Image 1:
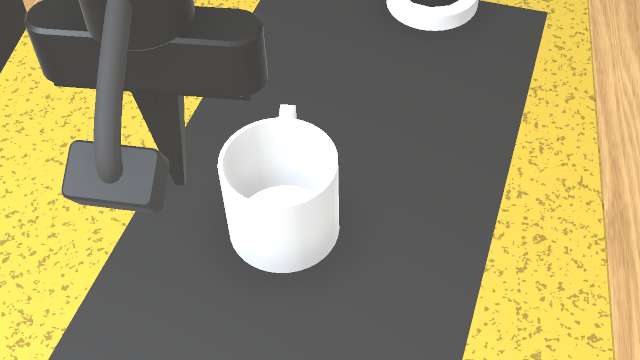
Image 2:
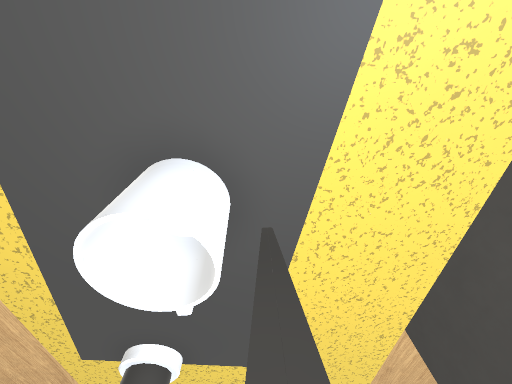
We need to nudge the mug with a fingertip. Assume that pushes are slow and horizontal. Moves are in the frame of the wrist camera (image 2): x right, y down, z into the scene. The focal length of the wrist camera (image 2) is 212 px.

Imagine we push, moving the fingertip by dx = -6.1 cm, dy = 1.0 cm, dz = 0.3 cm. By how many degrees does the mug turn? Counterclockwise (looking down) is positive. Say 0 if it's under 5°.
0
